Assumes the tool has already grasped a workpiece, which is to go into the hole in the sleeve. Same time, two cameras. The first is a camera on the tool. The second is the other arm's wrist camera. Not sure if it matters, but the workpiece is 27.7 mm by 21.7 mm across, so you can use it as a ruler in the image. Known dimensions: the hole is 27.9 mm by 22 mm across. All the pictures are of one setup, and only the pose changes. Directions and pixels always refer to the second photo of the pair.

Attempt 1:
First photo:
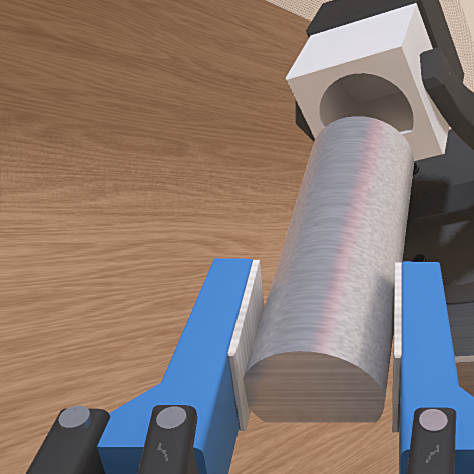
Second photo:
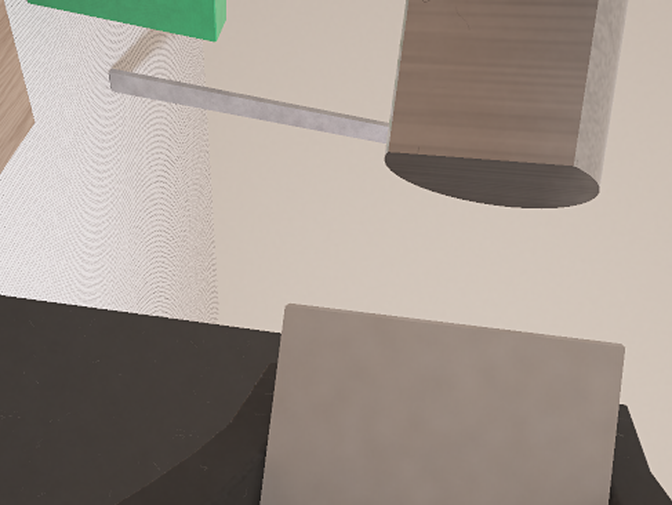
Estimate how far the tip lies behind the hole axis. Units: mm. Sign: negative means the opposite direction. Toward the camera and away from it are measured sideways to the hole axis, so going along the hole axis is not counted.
-2
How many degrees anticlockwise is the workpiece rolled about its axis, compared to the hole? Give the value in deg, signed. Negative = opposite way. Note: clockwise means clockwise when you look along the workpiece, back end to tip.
-15

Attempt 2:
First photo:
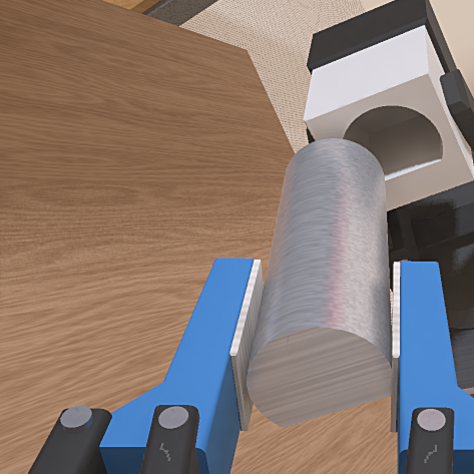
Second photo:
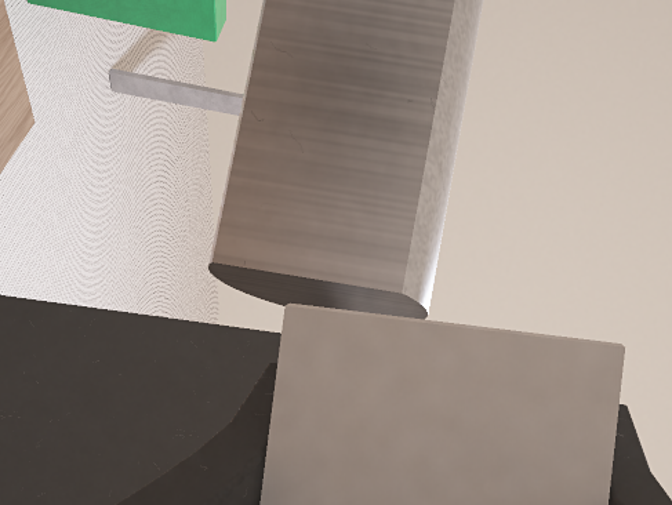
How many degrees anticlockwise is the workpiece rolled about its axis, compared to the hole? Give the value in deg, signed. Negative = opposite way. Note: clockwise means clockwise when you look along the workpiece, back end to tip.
-3

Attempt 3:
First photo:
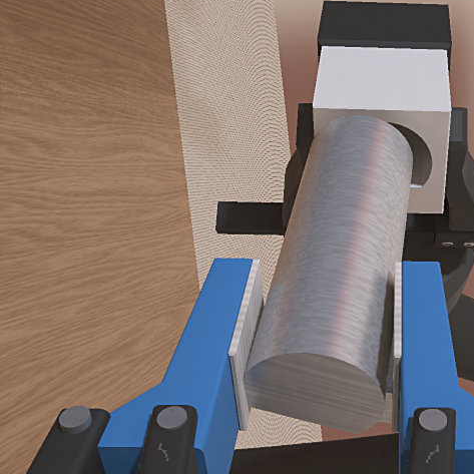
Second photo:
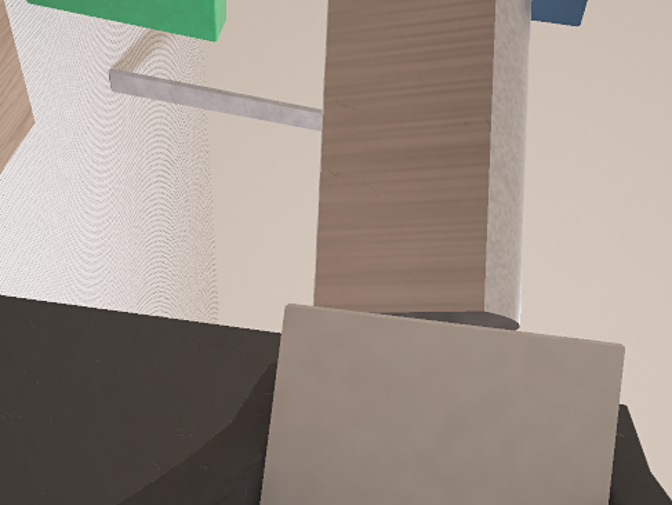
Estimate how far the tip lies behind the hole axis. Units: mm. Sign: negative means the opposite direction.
4
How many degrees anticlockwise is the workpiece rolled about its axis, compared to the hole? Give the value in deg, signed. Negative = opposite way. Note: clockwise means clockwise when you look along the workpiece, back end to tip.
-18
